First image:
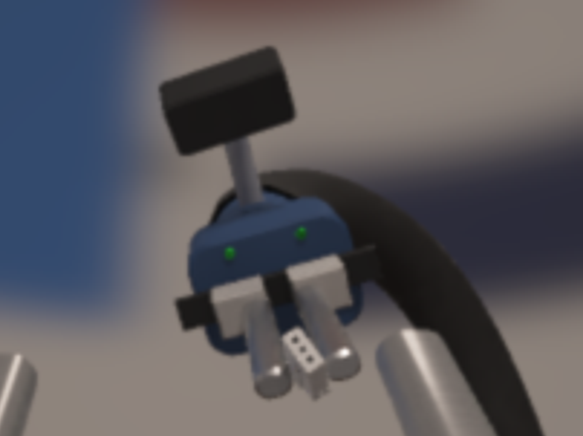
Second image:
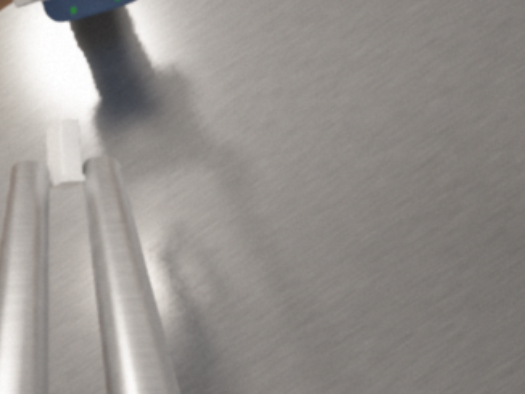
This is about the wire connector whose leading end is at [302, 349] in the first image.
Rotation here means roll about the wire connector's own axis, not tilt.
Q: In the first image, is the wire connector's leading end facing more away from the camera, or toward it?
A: toward

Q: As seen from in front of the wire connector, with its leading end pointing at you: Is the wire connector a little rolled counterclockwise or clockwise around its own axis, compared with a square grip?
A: counterclockwise
